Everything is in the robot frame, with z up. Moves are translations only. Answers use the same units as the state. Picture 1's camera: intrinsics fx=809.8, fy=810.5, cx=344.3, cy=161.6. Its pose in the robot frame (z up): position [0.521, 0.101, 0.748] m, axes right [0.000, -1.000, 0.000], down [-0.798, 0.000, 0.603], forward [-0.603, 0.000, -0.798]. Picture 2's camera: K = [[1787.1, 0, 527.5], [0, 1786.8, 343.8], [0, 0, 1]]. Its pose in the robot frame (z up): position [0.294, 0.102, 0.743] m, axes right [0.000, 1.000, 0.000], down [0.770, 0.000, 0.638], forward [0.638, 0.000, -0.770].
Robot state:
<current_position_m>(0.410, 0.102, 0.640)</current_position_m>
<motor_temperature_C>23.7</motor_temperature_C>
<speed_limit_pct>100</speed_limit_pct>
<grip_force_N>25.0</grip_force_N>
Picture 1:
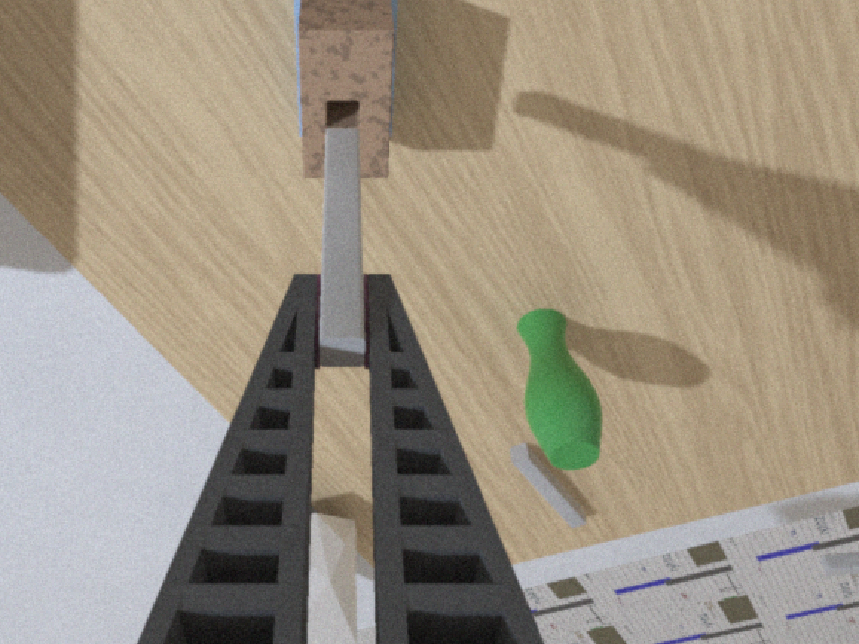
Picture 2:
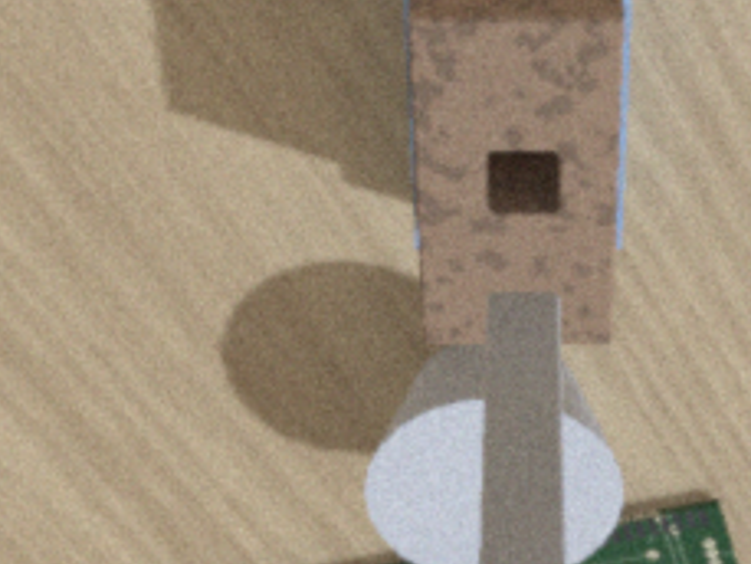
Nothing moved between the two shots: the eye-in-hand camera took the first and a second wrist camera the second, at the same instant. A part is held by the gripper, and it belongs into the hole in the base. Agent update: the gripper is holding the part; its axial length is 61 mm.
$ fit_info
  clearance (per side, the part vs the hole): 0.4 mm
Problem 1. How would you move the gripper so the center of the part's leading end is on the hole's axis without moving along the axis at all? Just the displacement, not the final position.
(-0.005, 0.000, 0.000)

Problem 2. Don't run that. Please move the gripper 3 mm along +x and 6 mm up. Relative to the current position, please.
(0.003, 0.000, 0.006)
